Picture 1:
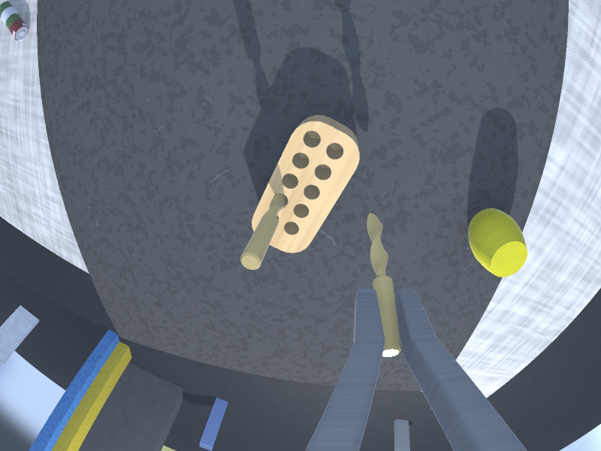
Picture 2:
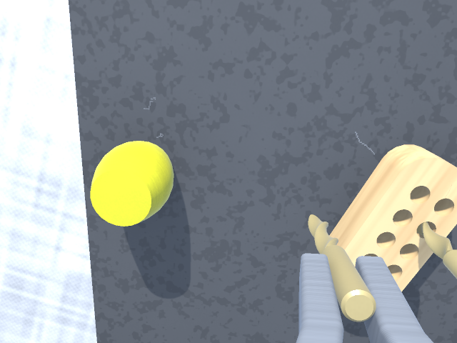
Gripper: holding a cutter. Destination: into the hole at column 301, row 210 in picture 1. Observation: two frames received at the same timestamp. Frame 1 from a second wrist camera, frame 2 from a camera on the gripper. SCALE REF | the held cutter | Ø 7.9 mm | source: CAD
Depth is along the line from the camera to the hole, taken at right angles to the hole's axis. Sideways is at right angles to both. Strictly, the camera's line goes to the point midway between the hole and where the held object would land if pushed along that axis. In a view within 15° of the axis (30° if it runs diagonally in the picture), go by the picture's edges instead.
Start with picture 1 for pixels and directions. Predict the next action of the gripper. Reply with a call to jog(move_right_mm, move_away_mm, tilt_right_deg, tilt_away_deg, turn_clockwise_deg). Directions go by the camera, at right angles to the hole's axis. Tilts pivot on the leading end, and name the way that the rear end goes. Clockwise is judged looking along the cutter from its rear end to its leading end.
jog(-36.8, 1.8, -4, -11, 0)
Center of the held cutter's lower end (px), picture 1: (373, 218)
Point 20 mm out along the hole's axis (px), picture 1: (294, 230)
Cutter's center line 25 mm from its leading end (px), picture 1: (379, 254)
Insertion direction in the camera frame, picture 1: [0.15, -0.49, 0.86]
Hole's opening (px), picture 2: (402, 218)
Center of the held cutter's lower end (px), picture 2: (316, 221)
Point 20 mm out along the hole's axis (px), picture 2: (424, 242)
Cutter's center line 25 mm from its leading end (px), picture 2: (326, 241)
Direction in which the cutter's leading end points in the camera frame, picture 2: [0.09, -0.14, 0.99]
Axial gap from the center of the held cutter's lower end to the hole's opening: 4 mm
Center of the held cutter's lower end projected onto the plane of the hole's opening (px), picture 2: (314, 217)
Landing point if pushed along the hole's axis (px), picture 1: (373, 214)
